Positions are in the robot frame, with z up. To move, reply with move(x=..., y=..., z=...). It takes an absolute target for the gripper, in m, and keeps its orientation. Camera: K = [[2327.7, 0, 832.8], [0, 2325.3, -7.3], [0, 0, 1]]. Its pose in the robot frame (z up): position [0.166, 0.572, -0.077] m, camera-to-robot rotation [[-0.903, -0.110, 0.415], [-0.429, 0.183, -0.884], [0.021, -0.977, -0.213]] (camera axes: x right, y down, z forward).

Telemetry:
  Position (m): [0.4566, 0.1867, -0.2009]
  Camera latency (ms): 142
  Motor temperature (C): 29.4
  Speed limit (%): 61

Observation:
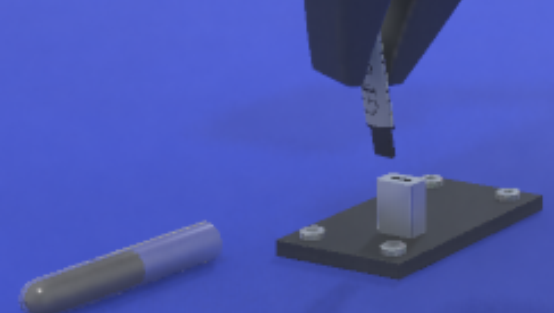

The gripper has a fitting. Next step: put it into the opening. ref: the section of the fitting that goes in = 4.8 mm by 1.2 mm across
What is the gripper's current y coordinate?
0.1867
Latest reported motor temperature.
29.4 C
